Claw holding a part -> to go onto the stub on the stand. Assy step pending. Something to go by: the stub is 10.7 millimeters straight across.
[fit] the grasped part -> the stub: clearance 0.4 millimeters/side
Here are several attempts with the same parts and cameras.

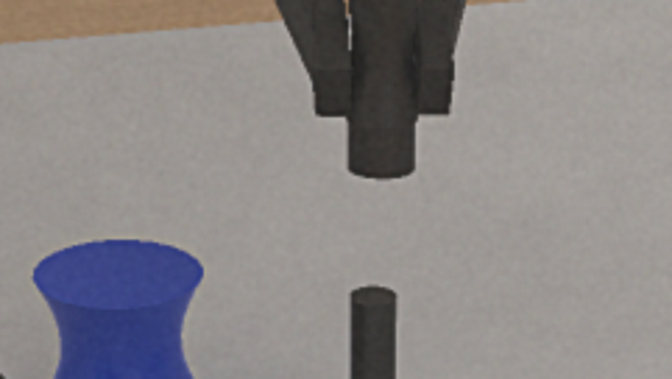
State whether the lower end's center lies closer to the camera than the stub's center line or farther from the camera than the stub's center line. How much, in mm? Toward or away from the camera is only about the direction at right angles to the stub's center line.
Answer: Farther, 11.3 mm
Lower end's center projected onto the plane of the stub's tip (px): (379, 275)
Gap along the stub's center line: 26.1 mm

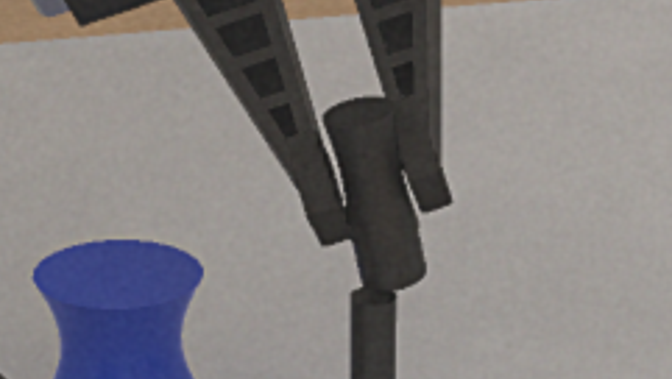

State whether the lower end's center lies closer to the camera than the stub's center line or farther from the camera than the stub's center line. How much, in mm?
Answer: Farther, 5.2 mm
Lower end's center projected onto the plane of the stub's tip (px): (394, 286)
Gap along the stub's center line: 2.5 mm

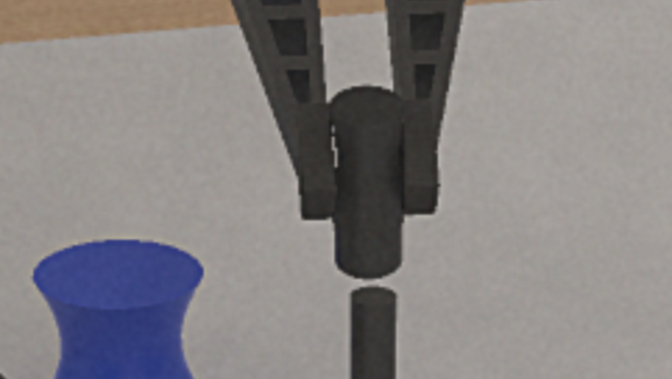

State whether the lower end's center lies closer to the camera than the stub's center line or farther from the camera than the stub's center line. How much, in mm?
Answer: Farther, 5.0 mm
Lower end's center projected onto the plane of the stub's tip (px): (368, 286)
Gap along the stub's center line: 6.4 mm

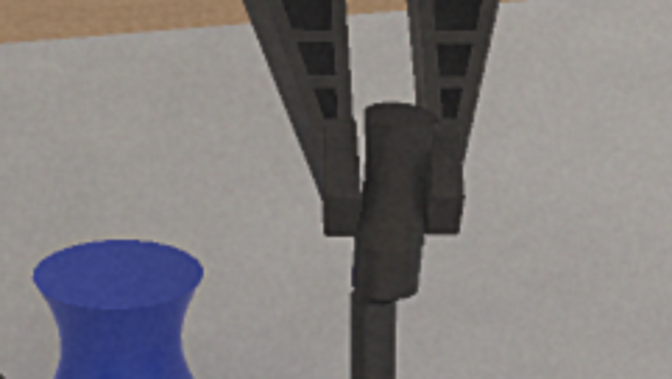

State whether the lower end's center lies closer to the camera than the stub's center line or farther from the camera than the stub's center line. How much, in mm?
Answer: Closer, 0.6 mm
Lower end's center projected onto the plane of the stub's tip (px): (384, 297)
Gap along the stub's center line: 2.4 mm

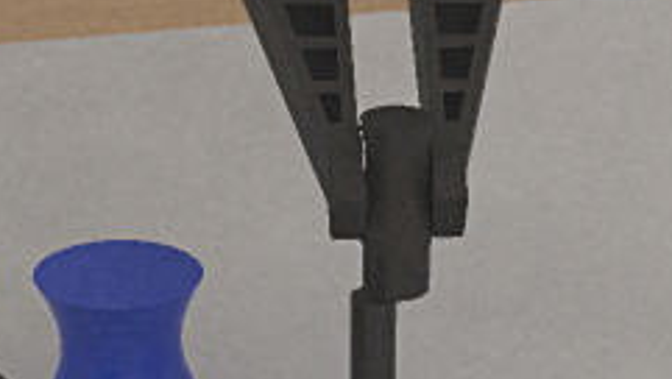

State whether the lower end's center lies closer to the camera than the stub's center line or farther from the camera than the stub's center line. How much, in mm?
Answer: Farther, 3.7 mm
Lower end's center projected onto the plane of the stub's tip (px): (396, 289)
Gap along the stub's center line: 0.2 mm

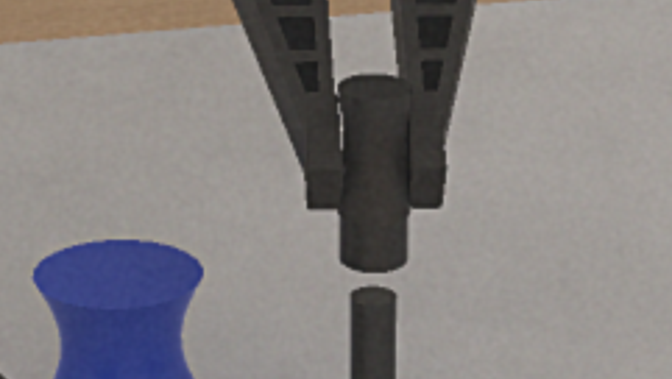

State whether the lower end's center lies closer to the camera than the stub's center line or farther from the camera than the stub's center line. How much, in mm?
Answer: 0.0 mm
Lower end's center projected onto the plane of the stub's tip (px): (373, 295)
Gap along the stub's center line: 8.9 mm

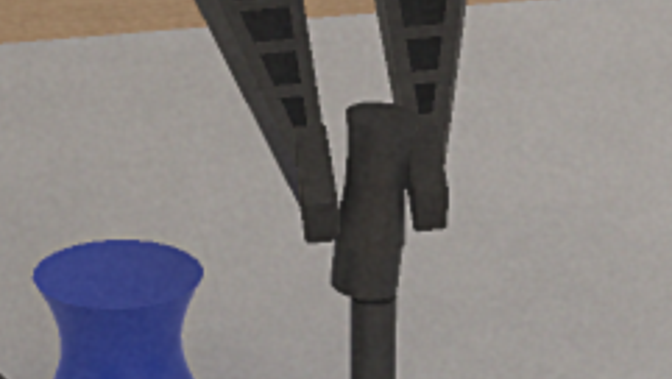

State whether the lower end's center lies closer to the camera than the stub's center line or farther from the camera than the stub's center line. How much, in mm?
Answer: Closer, 0.2 mm
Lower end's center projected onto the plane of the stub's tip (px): (363, 296)
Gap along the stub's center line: 2.4 mm

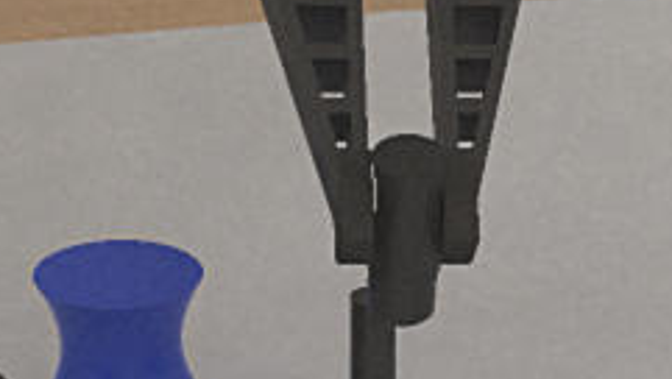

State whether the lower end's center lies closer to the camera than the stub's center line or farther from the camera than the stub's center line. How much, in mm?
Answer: Closer, 9.4 mm
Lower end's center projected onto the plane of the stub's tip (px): (400, 313)
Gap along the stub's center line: 2.0 mm
